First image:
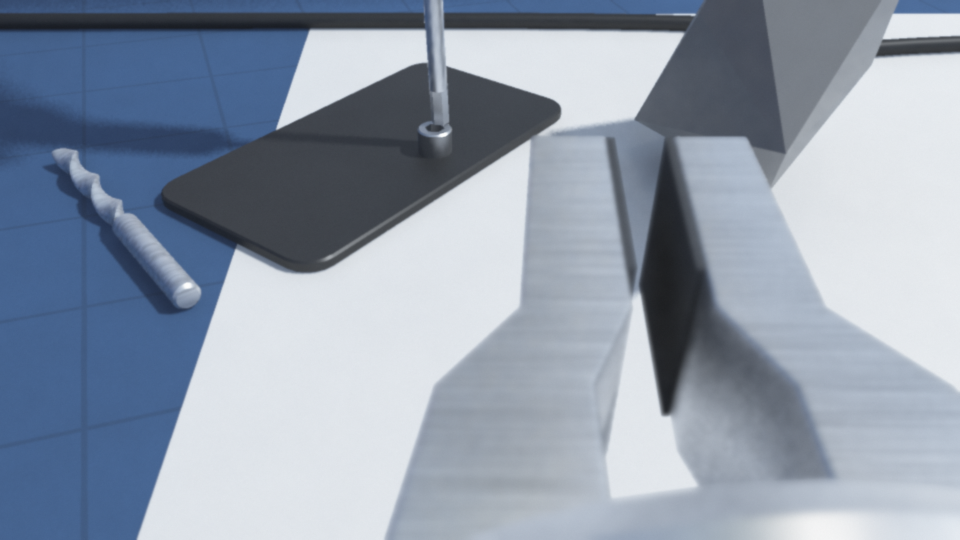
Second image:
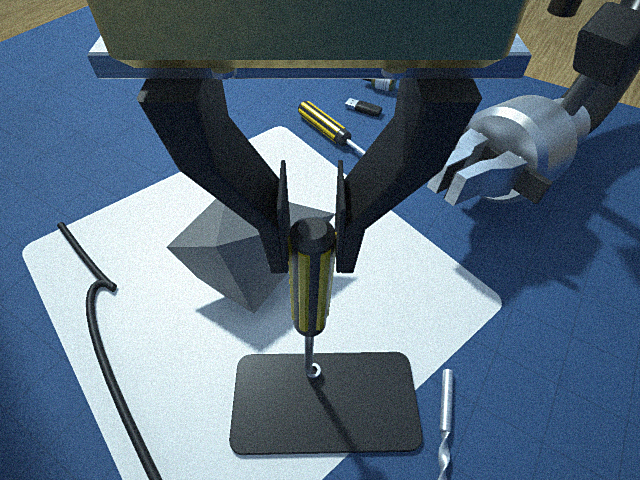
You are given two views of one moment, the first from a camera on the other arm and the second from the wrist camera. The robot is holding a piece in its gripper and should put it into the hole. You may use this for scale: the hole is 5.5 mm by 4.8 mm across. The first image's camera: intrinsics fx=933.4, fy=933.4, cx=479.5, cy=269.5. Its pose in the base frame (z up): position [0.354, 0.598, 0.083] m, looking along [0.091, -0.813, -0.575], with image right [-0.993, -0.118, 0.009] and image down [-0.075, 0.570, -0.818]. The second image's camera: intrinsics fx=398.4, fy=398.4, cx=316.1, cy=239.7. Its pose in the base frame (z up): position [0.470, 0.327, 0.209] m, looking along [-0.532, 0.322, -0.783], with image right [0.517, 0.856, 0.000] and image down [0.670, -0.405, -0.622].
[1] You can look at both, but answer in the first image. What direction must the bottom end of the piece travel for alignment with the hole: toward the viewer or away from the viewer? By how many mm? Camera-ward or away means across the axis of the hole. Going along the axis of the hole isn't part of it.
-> 2.7 mm toward
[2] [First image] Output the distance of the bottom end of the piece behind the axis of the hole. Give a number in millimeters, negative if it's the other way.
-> 2.7
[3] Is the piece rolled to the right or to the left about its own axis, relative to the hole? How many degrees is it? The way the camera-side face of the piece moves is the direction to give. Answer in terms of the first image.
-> 1° left
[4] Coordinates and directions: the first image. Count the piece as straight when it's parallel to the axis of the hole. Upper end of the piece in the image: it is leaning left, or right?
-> left
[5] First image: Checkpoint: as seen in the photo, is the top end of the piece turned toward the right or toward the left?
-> left
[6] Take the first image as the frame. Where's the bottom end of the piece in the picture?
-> [440, 122]
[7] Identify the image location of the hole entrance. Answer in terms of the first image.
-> [434, 127]
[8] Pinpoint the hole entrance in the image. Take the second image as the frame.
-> [313, 369]
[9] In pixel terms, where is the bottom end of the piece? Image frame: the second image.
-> [308, 370]
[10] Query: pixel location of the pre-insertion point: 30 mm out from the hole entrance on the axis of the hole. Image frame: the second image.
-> [313, 350]
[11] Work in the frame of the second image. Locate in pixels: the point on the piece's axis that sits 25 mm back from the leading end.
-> [308, 355]
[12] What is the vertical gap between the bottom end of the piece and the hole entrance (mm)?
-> 0.2
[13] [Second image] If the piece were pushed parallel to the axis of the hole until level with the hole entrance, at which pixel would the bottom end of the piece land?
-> [308, 370]
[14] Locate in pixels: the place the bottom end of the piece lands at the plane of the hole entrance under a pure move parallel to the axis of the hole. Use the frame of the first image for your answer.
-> [440, 123]
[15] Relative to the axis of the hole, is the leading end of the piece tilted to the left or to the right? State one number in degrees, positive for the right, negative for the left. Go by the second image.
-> -1
